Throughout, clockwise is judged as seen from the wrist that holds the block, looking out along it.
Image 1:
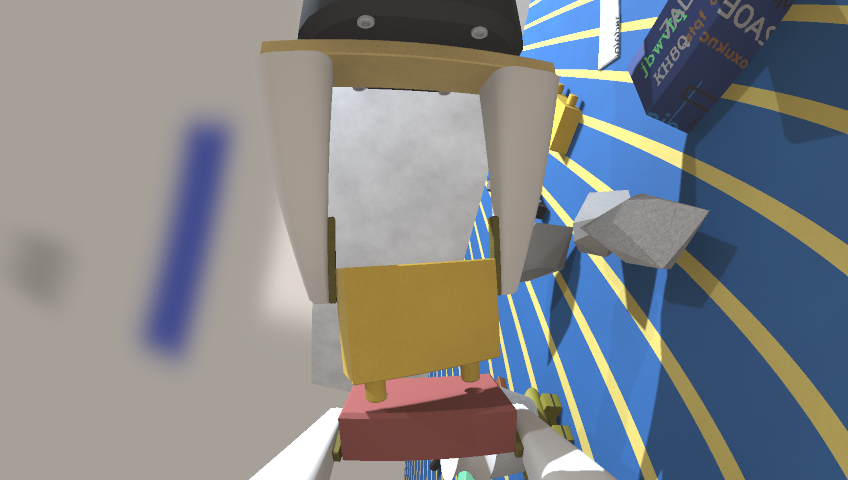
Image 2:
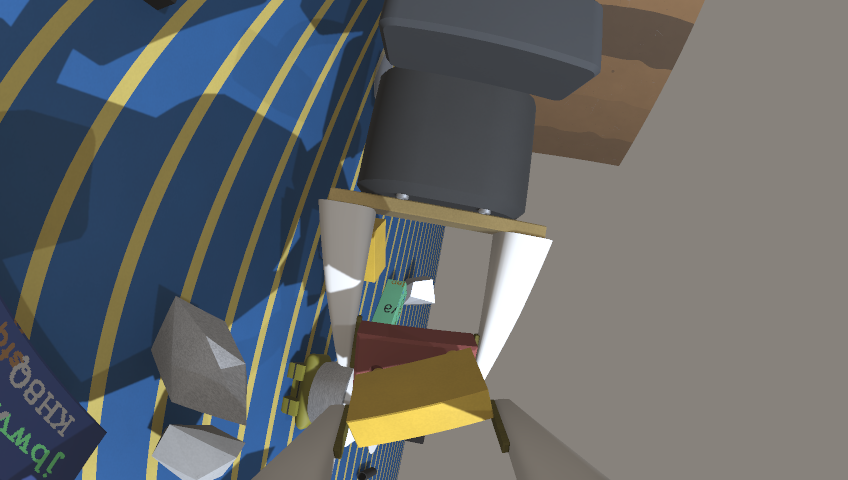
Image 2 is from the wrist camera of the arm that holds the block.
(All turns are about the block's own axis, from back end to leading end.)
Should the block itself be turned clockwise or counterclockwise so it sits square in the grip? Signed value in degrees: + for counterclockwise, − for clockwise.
-12
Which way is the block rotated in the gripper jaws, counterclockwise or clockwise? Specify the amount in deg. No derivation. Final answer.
12° counterclockwise
